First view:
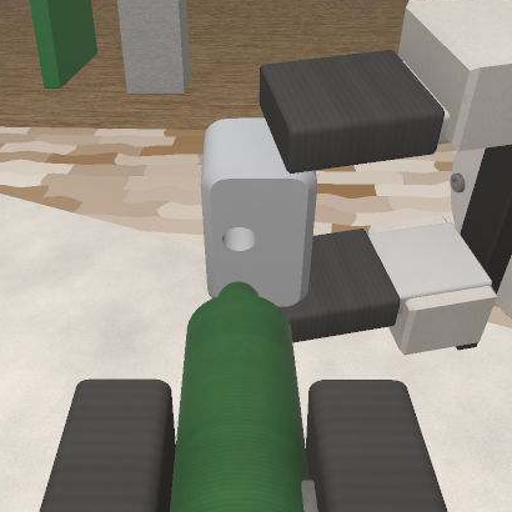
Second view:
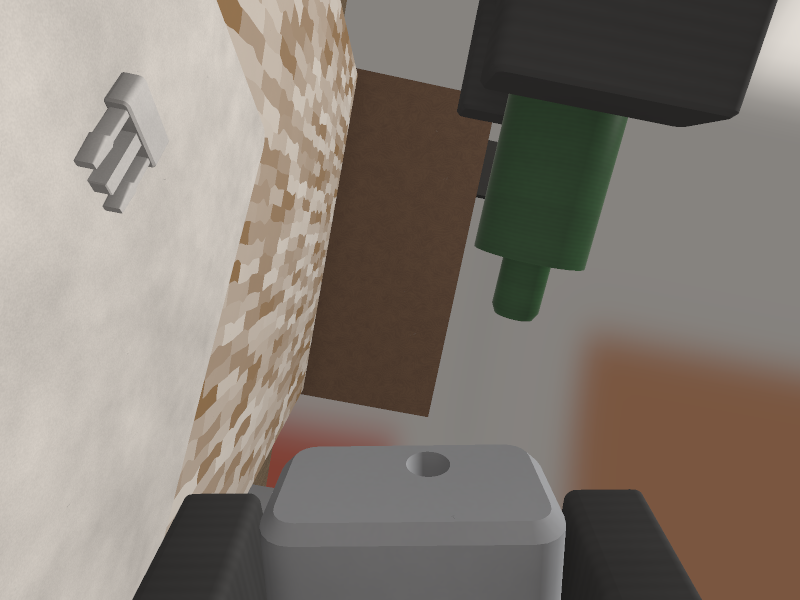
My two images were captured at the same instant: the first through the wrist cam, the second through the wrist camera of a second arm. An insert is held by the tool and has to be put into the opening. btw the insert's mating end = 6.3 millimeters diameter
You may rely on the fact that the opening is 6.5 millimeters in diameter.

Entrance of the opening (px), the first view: (239, 239)
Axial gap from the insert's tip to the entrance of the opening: 23 mm
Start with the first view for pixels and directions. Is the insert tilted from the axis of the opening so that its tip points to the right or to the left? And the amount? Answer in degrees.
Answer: 1° left
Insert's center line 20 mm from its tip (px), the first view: (239, 406)
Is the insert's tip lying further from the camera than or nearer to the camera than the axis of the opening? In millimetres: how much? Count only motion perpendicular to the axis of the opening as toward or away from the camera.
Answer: 12 mm nearer
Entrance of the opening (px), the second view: (428, 463)
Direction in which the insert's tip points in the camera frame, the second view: [-0.18, 0.95, 0.25]
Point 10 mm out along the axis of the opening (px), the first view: (239, 280)
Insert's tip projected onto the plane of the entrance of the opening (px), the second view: (507, 462)
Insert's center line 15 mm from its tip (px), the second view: (541, 204)
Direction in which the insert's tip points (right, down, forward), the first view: [0.03, -0.42, 0.91]
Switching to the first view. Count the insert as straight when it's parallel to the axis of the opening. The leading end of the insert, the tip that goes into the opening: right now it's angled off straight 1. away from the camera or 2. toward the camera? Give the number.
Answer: 1
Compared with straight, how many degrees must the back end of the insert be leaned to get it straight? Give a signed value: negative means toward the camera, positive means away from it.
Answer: +12°
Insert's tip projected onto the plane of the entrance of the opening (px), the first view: (238, 193)
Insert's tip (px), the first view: (238, 295)
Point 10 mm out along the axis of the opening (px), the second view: (427, 401)
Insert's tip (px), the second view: (513, 315)
